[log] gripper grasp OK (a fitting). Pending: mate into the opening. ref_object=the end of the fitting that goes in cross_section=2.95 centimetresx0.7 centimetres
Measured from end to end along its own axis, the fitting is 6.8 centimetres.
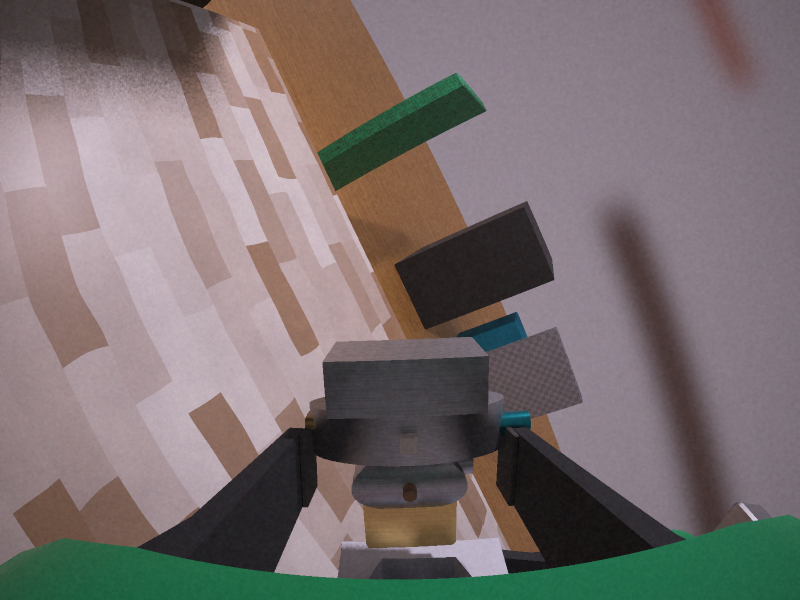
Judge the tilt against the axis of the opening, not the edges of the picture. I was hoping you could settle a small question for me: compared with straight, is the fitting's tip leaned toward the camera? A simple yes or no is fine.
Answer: Yes

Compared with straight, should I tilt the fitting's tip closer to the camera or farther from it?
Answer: Farther from the camera.

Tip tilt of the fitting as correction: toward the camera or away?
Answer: As correction, the tip should be tilted 8° away from the camera.

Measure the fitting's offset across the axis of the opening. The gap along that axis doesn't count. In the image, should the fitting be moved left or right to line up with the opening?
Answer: Right

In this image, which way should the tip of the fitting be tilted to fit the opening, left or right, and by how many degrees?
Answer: Left, 3 degrees

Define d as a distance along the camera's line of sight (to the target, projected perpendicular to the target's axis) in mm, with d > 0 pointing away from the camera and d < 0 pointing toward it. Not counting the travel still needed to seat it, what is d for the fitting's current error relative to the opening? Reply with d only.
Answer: 6.3

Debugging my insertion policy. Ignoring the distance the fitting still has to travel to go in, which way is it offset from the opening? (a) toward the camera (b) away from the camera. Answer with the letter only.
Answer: b
